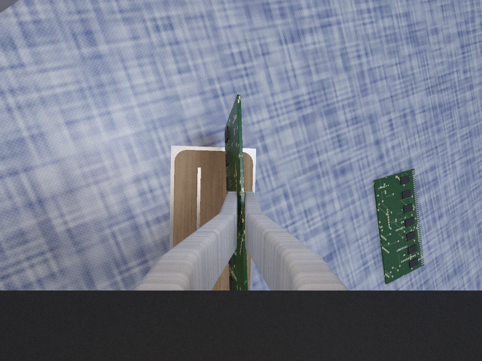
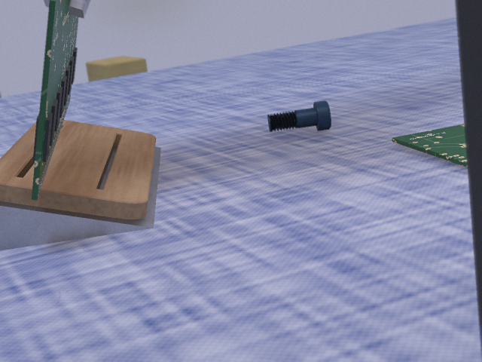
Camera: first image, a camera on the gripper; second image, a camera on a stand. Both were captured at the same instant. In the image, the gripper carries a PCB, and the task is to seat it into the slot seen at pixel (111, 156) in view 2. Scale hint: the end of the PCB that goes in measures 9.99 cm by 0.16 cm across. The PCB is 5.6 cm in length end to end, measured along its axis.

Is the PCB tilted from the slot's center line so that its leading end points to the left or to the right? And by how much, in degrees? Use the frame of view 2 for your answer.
1.3° right
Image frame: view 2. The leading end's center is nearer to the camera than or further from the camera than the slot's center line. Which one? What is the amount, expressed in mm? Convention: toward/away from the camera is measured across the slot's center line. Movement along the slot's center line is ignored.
24 mm nearer
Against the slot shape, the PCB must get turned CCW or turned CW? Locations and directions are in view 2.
CW
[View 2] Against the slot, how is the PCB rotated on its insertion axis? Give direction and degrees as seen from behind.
Anticlockwise 2.3°
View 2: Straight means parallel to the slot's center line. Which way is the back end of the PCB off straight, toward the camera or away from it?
Toward the camera, by 7.9°.
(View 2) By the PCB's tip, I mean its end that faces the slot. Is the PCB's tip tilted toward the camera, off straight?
No.
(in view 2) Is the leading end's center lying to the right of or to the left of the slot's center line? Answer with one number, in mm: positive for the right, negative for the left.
-20
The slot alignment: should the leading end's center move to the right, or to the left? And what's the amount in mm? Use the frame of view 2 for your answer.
20 mm right
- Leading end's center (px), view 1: (228, 208)
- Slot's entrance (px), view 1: (197, 246)
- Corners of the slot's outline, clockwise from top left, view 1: (197, 171), (200, 171), (197, 321), (194, 321)
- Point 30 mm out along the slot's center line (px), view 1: (197, 261)
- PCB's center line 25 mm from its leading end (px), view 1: (233, 207)
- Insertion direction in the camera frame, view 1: [-0.14, -0.03, 0.99]
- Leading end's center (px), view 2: (53, 143)
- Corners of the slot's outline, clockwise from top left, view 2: (116, 133), (121, 134), (103, 187), (96, 186)
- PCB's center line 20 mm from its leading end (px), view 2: (59, 84)
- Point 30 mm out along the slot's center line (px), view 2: (122, 75)
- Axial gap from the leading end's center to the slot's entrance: 7 mm
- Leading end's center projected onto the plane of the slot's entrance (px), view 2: (51, 163)
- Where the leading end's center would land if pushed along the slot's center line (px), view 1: (227, 206)
